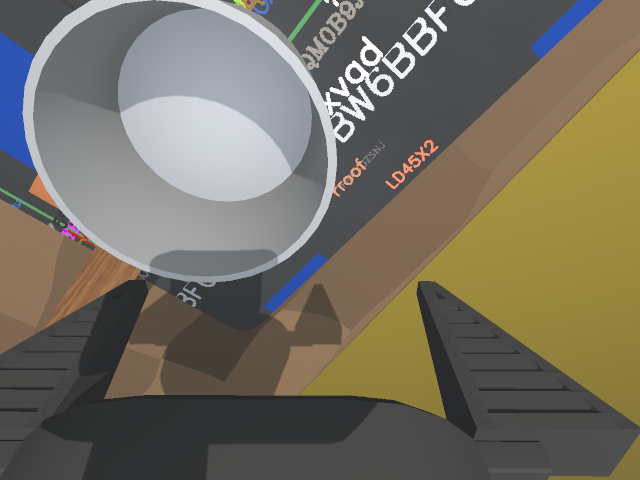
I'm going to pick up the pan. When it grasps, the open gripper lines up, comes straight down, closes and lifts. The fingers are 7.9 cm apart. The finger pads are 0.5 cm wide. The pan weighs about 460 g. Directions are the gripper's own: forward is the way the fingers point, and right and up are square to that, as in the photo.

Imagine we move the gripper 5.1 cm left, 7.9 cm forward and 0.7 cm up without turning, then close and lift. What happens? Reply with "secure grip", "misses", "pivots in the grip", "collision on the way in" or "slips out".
collision on the way in
